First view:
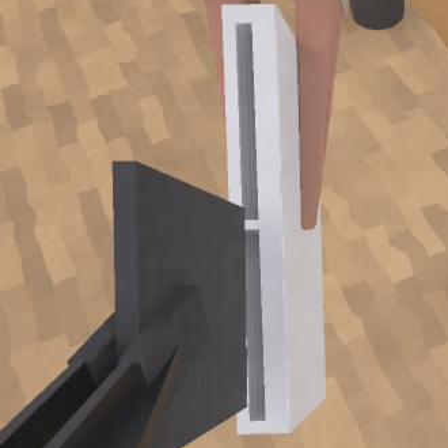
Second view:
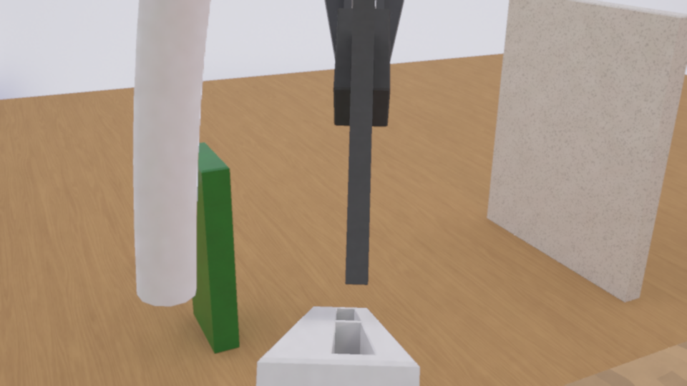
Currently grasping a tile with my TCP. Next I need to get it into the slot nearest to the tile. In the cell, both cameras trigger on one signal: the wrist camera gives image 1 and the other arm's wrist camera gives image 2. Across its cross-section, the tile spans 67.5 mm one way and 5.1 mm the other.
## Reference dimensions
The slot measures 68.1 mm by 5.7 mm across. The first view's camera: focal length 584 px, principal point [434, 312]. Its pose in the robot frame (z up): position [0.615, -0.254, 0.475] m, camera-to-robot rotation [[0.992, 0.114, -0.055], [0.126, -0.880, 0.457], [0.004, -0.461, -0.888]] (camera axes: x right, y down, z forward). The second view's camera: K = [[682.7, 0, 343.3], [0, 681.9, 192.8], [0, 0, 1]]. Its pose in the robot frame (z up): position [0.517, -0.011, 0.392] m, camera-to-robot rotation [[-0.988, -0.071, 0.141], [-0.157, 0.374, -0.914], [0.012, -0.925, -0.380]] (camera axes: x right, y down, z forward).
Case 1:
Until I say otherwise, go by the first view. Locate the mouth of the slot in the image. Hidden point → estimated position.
[254, 325]
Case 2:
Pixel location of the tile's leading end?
[238, 308]
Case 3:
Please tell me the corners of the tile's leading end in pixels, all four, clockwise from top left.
[230, 208], [245, 208], [247, 406], [232, 406]
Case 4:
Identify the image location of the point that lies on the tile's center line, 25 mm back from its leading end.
[210, 310]
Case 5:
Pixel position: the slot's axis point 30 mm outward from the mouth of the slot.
[223, 331]
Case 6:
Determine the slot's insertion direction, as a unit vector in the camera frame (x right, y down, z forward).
[0.00, -0.04, 1.00]
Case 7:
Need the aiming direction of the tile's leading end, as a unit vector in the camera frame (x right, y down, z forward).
[0.00, -0.04, 1.00]
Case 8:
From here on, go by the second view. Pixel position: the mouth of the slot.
[346, 313]
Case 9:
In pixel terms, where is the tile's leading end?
[356, 283]
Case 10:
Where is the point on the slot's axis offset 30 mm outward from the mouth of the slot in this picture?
[349, 206]
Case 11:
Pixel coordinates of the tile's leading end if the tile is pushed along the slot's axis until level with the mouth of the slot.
[355, 314]
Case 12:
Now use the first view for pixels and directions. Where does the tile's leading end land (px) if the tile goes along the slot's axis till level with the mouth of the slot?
[246, 307]
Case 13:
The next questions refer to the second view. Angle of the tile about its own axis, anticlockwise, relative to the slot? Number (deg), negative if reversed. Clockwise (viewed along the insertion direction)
-1
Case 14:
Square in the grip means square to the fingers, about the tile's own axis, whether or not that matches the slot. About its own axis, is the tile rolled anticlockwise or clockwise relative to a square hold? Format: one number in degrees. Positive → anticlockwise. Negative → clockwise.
0
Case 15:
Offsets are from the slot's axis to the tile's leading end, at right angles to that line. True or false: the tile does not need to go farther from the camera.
False
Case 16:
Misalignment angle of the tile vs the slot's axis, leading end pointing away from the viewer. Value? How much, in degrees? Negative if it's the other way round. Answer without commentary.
0
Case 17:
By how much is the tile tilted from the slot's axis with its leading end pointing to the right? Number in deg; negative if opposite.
0
